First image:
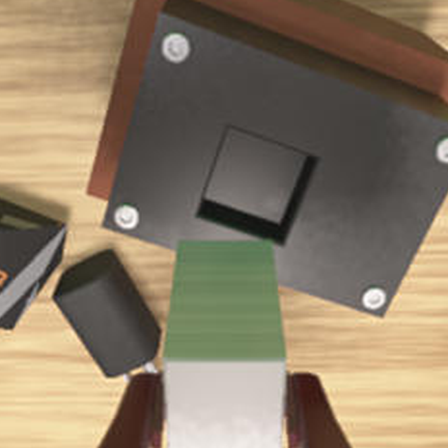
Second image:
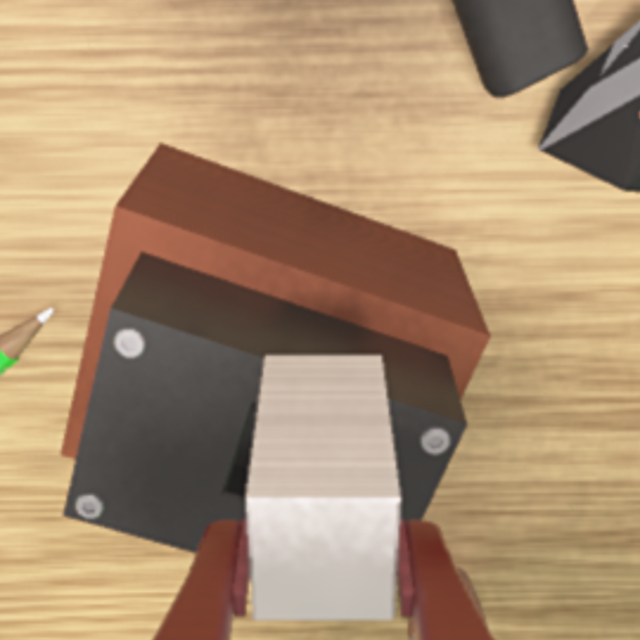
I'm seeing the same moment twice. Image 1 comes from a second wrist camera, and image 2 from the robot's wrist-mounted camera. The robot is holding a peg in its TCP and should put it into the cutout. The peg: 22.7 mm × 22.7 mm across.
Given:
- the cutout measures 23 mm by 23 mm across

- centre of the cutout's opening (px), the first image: (256, 188)
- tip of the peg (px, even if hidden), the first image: (224, 282)
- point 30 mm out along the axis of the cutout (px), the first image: (261, 234)
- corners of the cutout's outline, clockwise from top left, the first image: (228, 127), (317, 159), (282, 243), (198, 215)
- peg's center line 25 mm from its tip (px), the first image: (224, 331)
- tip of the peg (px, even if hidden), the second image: (323, 407)
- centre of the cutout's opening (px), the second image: (288, 466)
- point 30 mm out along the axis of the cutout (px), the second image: (283, 538)
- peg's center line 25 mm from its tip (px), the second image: (323, 466)
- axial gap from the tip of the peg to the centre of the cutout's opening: 12.1 mm
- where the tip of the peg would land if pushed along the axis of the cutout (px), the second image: (323, 383)
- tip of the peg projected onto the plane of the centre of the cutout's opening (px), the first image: (224, 262)
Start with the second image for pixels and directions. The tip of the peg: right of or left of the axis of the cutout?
right
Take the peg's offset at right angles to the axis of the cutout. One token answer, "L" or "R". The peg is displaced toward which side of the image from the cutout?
R
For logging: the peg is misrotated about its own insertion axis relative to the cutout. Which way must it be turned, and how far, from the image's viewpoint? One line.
clockwise 19 degrees
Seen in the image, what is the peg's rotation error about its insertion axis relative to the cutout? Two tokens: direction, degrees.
anticlockwise 19
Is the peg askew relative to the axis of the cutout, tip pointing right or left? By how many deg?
0 deg
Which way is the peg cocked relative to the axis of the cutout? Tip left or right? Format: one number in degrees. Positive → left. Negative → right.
0
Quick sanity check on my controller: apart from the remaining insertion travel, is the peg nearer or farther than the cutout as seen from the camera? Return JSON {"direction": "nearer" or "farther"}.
{"direction": "nearer"}
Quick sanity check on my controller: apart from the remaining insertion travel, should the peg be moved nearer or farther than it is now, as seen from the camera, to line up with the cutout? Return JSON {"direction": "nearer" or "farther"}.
{"direction": "farther"}
